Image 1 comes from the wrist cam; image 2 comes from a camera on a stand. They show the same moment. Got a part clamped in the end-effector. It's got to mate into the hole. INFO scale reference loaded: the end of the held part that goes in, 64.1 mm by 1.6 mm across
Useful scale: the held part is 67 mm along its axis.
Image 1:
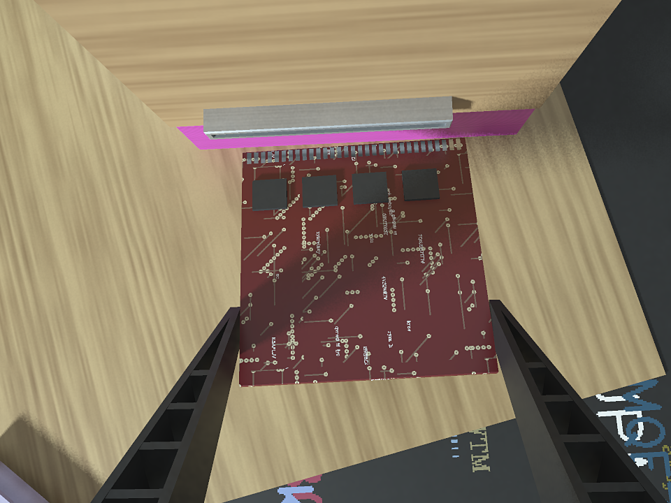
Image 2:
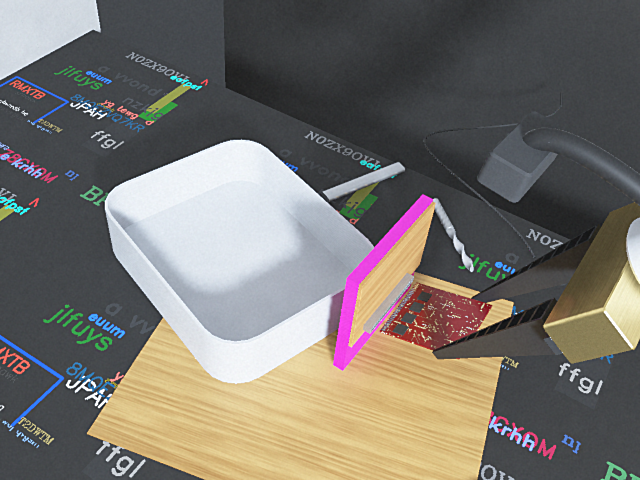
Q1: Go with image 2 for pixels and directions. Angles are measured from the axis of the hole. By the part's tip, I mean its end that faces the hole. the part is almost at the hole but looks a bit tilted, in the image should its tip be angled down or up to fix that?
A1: its tip should be angled up.

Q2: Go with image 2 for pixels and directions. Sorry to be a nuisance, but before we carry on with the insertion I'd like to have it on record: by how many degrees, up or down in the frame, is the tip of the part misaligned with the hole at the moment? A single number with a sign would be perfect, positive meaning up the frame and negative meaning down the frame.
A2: -11°

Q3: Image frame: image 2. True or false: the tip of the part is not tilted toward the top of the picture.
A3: True

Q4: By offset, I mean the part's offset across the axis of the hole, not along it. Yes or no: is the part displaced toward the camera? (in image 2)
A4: No

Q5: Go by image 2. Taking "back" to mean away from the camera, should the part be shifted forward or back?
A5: forward

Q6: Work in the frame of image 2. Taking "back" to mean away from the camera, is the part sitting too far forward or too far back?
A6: too far back

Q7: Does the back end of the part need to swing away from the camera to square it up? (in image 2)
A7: Yes
